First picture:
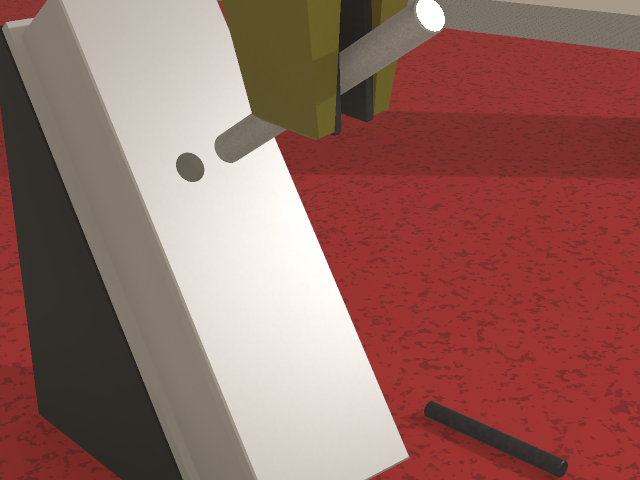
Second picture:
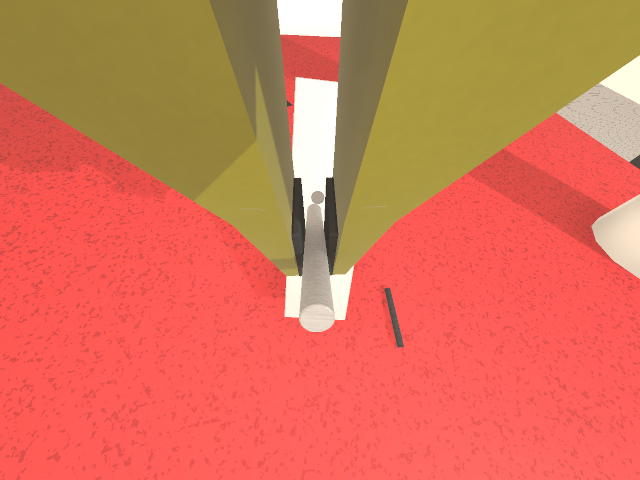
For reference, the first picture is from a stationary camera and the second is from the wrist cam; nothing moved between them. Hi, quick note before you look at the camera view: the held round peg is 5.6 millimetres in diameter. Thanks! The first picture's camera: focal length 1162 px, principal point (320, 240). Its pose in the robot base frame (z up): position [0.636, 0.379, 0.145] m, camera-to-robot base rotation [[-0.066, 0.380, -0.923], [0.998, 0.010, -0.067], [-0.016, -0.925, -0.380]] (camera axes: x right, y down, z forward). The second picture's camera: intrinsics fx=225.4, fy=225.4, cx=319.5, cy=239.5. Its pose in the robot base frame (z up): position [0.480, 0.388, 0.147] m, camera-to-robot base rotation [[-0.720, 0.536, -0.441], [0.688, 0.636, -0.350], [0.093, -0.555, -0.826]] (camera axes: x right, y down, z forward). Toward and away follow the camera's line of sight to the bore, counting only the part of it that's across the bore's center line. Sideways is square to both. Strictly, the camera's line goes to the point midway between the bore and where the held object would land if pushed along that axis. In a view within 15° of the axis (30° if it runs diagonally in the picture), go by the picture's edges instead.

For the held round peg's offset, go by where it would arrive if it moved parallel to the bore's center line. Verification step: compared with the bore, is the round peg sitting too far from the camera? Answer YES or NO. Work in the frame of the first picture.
NO
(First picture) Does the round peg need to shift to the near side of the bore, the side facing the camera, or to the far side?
far
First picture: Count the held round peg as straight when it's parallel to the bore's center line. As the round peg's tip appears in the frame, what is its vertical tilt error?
Tip tilted up
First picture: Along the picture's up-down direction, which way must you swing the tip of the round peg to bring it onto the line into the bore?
Downward
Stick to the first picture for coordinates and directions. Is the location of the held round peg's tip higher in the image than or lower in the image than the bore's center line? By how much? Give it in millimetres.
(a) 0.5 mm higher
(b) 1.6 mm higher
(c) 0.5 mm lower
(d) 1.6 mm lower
d
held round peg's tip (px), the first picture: (227, 148)
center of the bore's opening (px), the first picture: (190, 167)
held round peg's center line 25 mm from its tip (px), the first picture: (301, 99)
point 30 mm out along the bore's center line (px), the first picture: (266, 106)
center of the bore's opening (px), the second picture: (317, 197)
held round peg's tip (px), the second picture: (314, 210)
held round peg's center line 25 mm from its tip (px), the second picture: (314, 235)
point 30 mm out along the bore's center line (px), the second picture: (319, 214)
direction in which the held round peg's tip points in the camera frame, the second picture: [-0.03, -0.41, 0.91]
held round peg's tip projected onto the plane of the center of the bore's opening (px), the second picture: (314, 202)
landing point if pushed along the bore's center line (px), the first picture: (188, 179)
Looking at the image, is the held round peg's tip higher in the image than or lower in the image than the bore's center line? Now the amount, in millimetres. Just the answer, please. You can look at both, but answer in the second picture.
2.0 mm lower
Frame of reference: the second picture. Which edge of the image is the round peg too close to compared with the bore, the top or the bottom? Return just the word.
bottom
